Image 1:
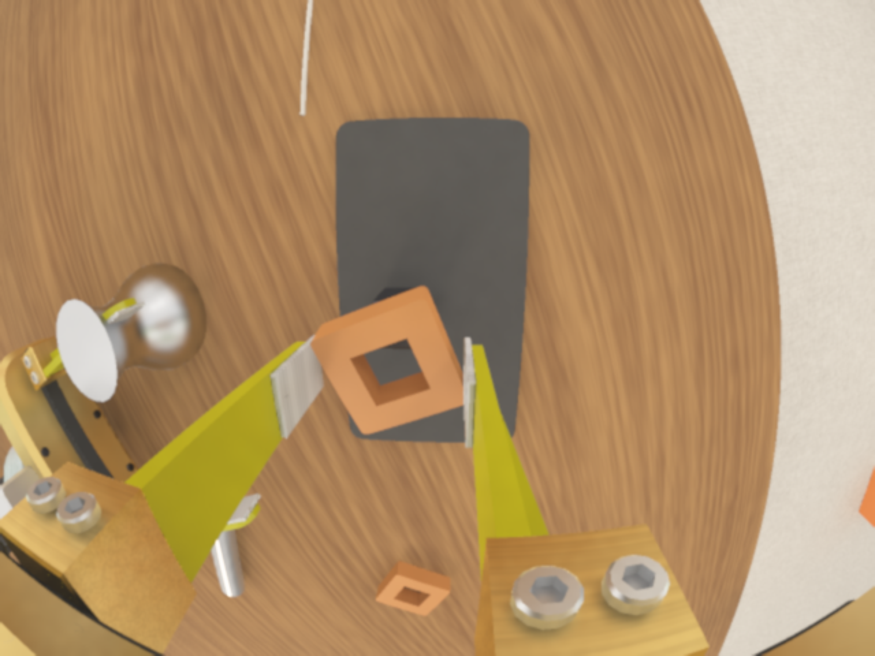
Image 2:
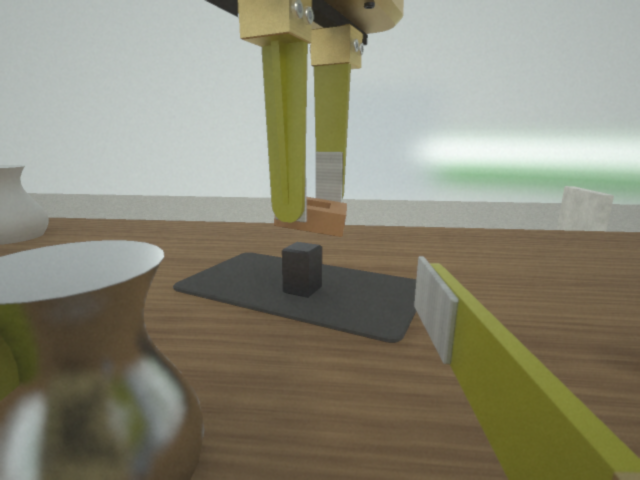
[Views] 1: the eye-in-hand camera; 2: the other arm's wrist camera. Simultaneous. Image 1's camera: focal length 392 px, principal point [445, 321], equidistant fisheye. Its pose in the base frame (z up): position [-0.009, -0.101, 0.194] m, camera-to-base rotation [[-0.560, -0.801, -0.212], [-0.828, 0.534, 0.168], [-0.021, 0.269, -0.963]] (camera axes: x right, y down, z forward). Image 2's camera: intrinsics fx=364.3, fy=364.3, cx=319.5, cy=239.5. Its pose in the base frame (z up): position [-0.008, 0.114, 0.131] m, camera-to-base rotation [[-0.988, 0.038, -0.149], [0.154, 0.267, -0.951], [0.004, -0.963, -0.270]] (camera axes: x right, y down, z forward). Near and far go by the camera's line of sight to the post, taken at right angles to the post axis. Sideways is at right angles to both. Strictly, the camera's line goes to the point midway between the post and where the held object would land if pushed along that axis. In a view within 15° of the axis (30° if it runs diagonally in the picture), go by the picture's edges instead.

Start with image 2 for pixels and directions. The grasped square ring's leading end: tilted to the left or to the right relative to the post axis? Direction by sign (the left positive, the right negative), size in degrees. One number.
8.5
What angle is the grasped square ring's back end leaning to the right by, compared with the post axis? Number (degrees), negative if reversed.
8.5
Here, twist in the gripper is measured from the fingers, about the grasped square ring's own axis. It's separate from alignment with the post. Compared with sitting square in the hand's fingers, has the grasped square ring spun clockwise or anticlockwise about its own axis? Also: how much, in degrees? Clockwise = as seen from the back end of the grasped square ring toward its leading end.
Anticlockwise, 20.8°
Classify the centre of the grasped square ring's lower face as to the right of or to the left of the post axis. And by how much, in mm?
Right, 4.6 mm
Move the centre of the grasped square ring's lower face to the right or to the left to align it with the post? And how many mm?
Left, 4.6 mm
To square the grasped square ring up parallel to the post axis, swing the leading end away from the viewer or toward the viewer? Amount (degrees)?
Toward, 0.7°
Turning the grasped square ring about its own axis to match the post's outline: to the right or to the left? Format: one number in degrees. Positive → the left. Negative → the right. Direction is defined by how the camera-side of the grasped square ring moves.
21.0
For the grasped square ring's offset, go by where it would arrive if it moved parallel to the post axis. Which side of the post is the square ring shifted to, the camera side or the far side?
The camera side, 1.6 mm.
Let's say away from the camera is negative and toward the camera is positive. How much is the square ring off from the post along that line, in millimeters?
+1.6 mm
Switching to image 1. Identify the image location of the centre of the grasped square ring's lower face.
[393, 354]
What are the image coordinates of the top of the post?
[396, 326]
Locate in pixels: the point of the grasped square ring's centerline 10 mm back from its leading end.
[390, 372]
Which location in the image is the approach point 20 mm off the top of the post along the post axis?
[386, 347]
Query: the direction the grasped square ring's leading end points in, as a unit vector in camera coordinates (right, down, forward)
[-0.04, -0.40, 0.92]
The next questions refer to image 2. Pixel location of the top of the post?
[302, 246]
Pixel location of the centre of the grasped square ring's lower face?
[311, 223]
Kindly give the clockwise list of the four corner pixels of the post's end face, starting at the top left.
[284, 248], [297, 241], [319, 244], [307, 251]
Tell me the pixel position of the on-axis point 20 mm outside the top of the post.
[301, 208]
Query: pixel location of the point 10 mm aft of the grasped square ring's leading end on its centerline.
[314, 204]
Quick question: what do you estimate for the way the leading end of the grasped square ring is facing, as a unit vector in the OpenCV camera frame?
[-0.15, 0.95, 0.27]
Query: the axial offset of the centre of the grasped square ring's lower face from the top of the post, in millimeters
12.4 mm
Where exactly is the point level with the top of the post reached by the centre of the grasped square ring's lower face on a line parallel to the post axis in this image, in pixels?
[311, 247]
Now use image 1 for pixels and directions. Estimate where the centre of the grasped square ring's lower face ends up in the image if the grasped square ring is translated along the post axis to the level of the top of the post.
[399, 341]
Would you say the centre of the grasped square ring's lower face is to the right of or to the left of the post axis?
Right
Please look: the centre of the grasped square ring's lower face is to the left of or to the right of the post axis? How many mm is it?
Right, 2.7 mm
